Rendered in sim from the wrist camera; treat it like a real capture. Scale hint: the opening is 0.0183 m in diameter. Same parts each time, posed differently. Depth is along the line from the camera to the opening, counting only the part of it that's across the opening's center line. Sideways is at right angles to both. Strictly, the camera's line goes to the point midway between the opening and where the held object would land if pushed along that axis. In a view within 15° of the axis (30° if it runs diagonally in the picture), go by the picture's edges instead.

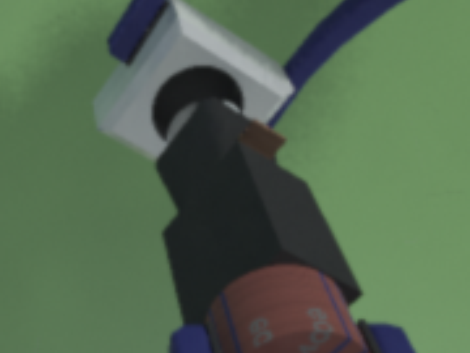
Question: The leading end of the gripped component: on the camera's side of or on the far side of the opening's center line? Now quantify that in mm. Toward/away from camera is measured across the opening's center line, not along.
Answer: 0.0 mm

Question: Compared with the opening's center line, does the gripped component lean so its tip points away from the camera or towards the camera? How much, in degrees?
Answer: 0°

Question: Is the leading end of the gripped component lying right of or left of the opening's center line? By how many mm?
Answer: 0.0 mm
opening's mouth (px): [197, 109]
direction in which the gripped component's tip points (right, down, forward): [-0.03, -0.61, 0.79]

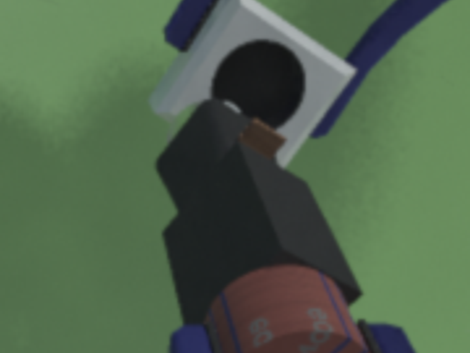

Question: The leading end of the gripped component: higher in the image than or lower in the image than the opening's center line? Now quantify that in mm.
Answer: lower, 7.7 mm

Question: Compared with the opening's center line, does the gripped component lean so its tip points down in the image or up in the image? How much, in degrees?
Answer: up, 14°

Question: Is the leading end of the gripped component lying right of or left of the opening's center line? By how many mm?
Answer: left, 11.5 mm
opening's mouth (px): [258, 88]
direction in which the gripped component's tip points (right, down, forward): [-0.03, -0.61, 0.79]
